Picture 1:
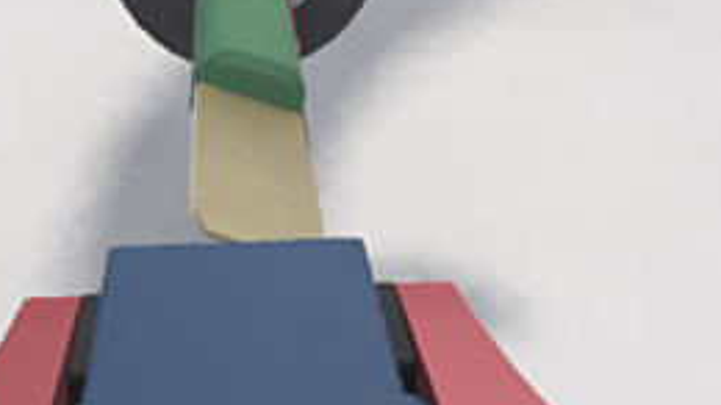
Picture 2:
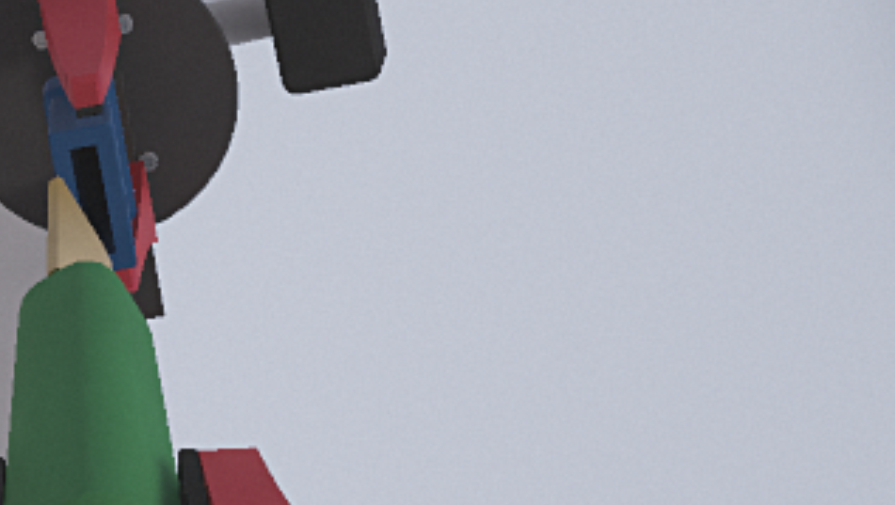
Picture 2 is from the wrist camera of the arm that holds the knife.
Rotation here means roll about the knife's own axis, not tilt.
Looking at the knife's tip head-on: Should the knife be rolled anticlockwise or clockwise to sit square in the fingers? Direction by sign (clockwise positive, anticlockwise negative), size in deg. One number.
-28
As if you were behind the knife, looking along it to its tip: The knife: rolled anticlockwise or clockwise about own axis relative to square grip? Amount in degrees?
Anticlockwise, 28°
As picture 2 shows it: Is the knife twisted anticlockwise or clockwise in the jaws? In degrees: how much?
Anticlockwise, 28°
